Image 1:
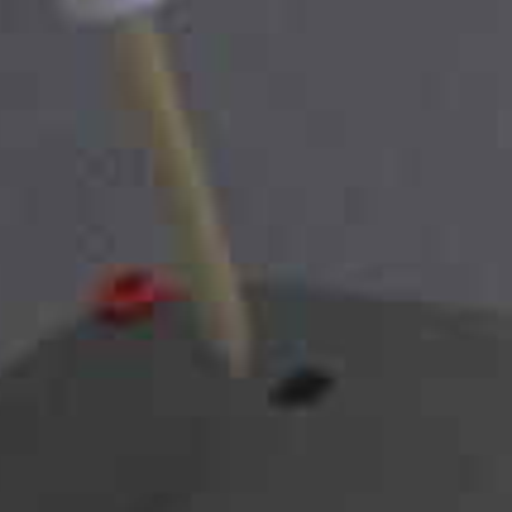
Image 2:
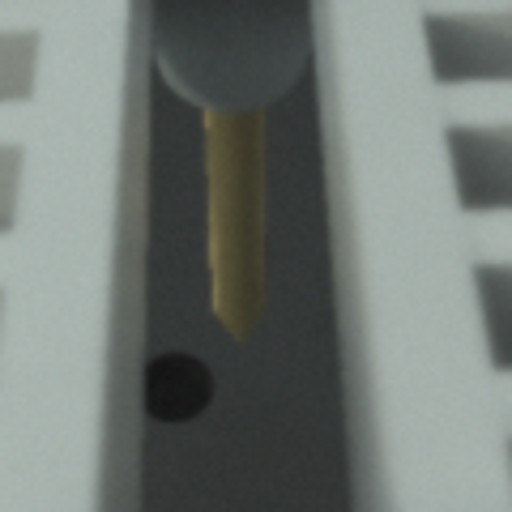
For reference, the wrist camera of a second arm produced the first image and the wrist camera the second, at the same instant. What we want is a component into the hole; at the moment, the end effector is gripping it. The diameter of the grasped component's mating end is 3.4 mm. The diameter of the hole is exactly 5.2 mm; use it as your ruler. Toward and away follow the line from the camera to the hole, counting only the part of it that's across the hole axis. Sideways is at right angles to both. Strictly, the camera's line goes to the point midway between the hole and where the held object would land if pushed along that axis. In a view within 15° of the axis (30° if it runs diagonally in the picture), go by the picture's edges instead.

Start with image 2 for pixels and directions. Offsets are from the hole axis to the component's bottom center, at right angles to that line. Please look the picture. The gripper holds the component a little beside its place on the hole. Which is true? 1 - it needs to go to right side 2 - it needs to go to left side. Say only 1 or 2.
2

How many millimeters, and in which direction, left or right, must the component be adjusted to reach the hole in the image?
4.5 mm, left

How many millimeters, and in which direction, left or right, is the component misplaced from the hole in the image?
4.5 mm, right

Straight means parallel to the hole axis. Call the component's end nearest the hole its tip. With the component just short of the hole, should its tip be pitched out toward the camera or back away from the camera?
Out toward the camera

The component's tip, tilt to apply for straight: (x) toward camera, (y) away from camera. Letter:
x

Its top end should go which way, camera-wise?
Away from the camera.
